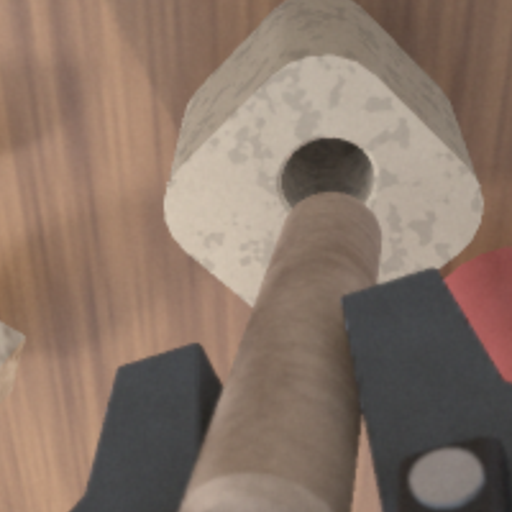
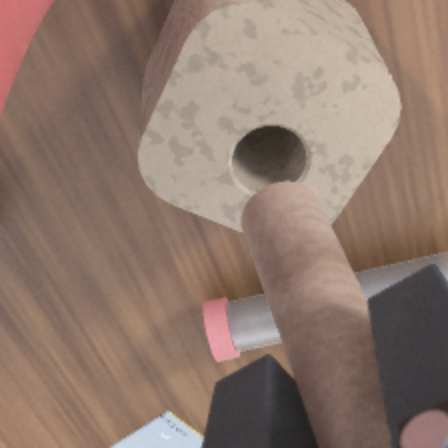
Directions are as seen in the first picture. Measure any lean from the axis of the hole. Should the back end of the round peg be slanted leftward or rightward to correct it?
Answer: It should be slanted rightward.
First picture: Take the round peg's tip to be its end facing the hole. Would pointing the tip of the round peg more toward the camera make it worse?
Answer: No
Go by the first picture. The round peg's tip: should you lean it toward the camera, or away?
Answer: toward
